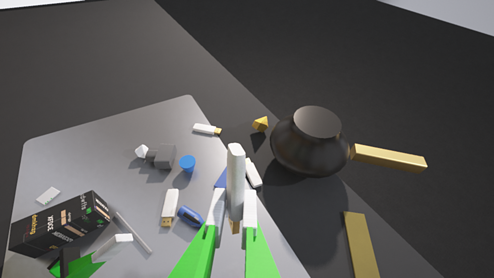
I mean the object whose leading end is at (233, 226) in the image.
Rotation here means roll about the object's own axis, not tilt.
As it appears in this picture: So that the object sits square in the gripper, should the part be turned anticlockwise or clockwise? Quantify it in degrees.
Clockwise, 17 degrees
